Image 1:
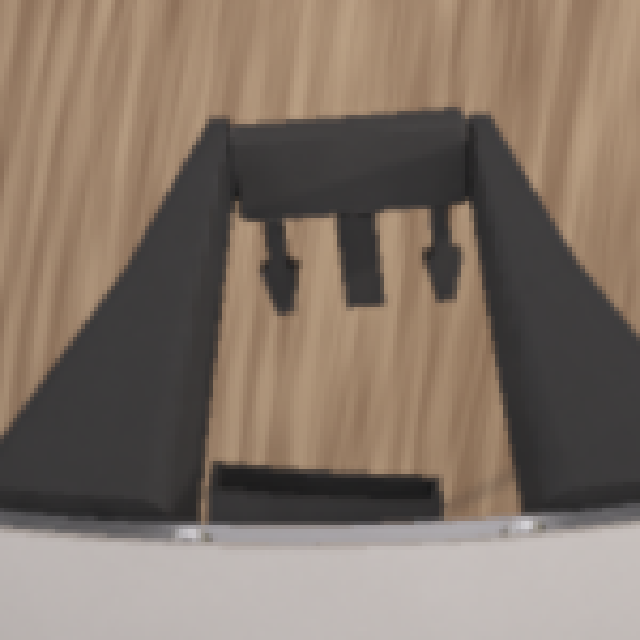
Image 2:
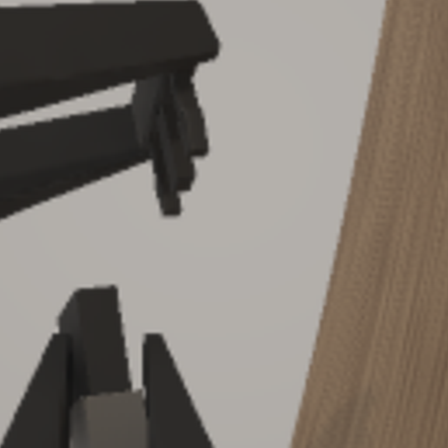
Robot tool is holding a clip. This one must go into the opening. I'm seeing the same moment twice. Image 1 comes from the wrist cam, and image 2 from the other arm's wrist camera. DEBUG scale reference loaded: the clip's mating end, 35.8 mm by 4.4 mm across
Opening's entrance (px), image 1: (326, 485)
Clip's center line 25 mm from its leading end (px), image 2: (164, 92)
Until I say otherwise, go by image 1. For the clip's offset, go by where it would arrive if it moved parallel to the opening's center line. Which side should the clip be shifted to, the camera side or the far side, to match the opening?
The camera side, 25.4 mm.
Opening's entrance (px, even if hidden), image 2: (83, 303)
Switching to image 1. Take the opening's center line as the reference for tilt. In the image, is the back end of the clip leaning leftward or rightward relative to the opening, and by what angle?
Leftward, 11°
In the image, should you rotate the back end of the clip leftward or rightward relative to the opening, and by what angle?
Rightward, 11°
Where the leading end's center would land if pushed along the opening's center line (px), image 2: (201, 286)
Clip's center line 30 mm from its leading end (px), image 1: (349, 153)
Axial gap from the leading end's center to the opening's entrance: 22.8 mm
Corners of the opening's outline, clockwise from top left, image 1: (219, 467), (432, 480), (435, 500), (217, 486)
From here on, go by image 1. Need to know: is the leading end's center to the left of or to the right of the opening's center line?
Right
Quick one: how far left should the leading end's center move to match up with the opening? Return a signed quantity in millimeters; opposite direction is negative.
3.6
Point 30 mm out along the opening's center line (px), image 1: (339, 349)
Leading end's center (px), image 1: (365, 302)
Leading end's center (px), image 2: (184, 185)
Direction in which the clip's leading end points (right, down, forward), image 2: [0.21, 0.86, -0.46]
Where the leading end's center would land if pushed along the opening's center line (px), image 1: (355, 398)
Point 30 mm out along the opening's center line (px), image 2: (66, 171)
